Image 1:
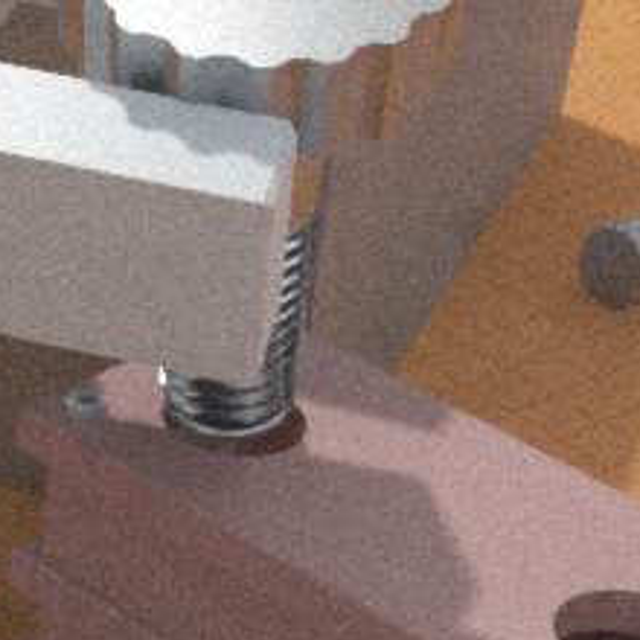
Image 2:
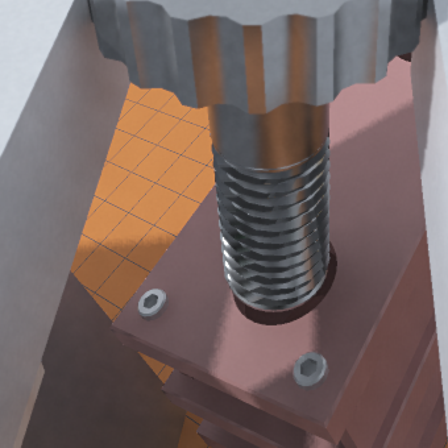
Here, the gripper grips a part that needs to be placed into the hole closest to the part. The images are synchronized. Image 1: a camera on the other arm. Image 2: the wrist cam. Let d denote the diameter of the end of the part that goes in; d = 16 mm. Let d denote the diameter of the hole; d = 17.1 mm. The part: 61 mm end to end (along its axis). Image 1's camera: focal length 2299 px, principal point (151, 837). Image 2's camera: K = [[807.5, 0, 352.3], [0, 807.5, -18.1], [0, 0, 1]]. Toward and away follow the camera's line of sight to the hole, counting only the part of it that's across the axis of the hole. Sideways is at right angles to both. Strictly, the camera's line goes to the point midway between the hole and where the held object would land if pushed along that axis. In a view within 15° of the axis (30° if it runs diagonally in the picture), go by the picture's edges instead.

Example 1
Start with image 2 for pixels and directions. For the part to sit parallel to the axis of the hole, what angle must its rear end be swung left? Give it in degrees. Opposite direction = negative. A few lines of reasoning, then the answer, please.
Tip at (277, 267)
30 mm back along its center line: (270, 124)
If it were straight, that would be at (200, 134)
The difference has a component of 64.6 px right
At about 7.84 px/mm, that's 64.6 / 7.84 = 8.2 mm
Its rear end leans asin(8.2 / 30) = 16° that way, so its tip points left
Final answer: +16
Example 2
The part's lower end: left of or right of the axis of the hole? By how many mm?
Left, 0.5 mm
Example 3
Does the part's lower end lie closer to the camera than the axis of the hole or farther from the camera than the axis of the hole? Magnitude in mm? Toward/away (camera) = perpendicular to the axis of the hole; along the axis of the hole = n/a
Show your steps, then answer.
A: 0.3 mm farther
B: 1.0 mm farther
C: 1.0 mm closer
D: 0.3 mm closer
Image 2: tip at (277, 267), hole at (284, 273)
Image 1: tip at (228, 391), hole at (234, 418)
Let g be the gap along the axis, d the offset away from image 2's camera, and s the offset to the right in image 2
s ≈ -0.5 mm
In image 2 it looks 1.3 mm out along the axis: 0.64 g + 0.77 d = 1.3
In image 1 it looks -1.1 mm across the axis (right is positive): 0.94 d + 0.34 s = -1.1
Solving: g = 3.2 mm, d = -1.0 mm
Final answer: C
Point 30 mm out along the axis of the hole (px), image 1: (265, 174)
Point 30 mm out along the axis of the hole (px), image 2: (210, 144)
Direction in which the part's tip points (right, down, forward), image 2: [-0.02, 0.82, 0.57]
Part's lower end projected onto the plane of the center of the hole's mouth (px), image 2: (284, 280)
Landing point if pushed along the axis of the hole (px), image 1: (225, 416)
